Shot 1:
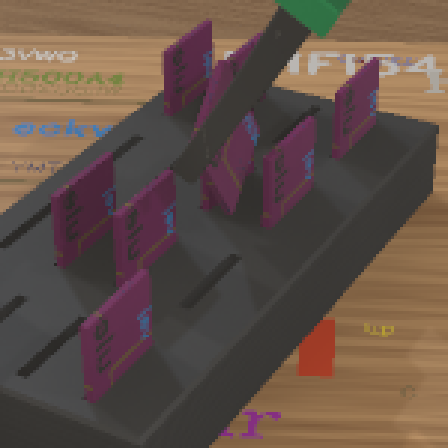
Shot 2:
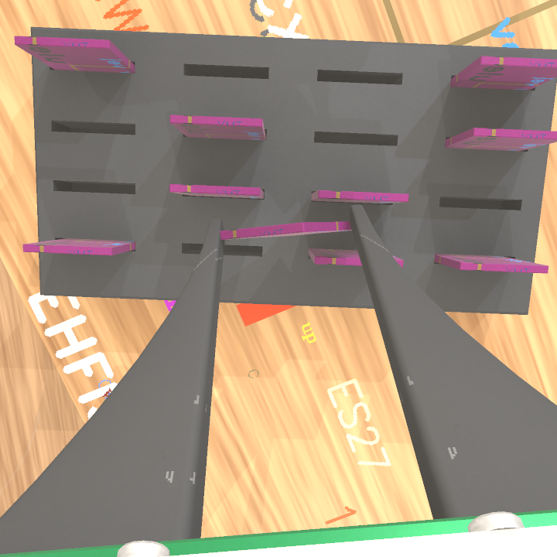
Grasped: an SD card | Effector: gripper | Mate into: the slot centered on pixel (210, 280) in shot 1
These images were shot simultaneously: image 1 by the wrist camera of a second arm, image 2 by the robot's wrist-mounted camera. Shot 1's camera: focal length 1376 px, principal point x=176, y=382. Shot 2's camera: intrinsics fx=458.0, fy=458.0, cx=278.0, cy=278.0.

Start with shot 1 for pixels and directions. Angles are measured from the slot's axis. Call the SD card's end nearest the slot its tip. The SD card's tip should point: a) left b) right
a
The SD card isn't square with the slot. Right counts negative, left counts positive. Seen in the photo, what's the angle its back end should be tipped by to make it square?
-15°
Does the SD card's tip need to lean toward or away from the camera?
It needs to lean toward the camera.
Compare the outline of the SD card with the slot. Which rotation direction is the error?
Counterclockwise
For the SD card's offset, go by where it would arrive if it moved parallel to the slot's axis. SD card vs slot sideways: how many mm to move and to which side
7.9 mm, left
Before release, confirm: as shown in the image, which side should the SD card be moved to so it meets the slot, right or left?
Left
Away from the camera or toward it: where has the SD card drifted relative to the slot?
Away from it
